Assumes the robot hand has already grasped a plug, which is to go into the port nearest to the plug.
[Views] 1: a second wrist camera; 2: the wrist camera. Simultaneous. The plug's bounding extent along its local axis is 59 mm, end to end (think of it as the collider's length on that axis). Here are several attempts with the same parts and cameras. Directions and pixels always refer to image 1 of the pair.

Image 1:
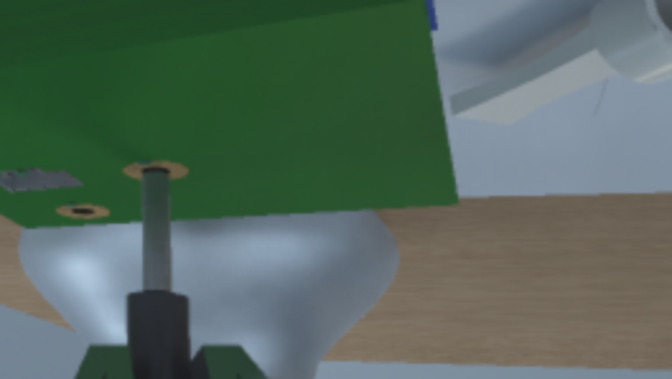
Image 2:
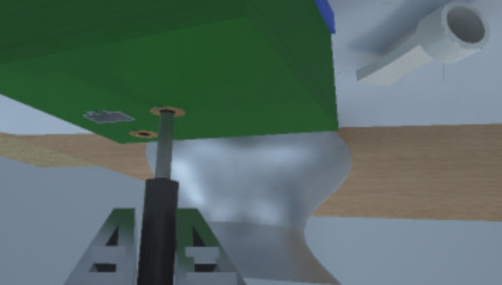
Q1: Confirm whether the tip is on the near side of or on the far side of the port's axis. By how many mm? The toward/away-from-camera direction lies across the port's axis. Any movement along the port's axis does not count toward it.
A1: Near side, 0.1 mm
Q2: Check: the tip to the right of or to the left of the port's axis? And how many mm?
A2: 0.0 mm
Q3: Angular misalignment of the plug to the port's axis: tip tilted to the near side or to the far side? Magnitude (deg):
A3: 0°

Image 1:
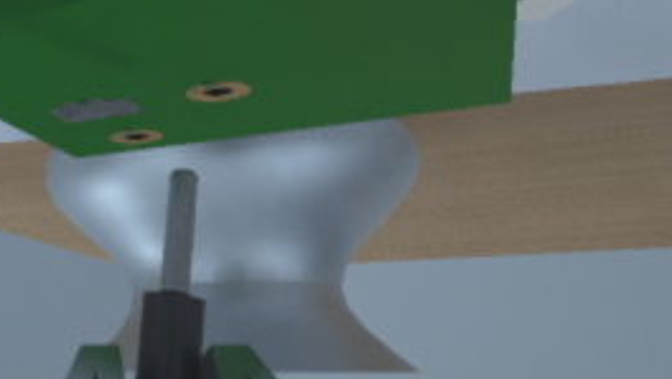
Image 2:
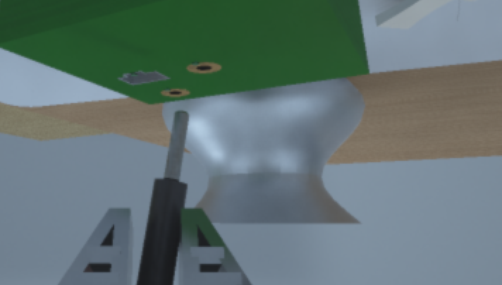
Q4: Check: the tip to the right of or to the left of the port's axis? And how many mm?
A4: Left, 5.8 mm
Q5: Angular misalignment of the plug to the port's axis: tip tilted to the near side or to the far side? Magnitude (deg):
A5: Far side, 4°

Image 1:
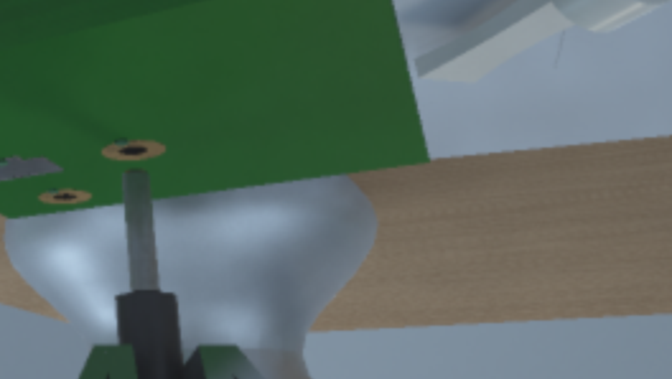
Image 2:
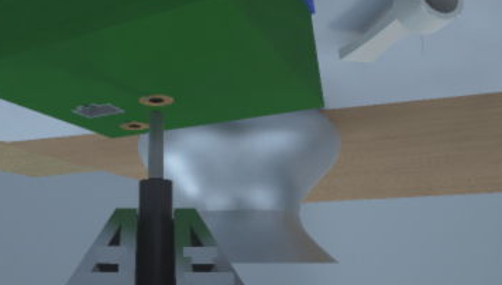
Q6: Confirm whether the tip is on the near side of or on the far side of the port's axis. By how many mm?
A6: 0.0 mm
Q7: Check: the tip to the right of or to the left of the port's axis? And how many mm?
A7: 0.0 mm
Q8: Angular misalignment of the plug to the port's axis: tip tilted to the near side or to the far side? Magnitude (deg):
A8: 0°
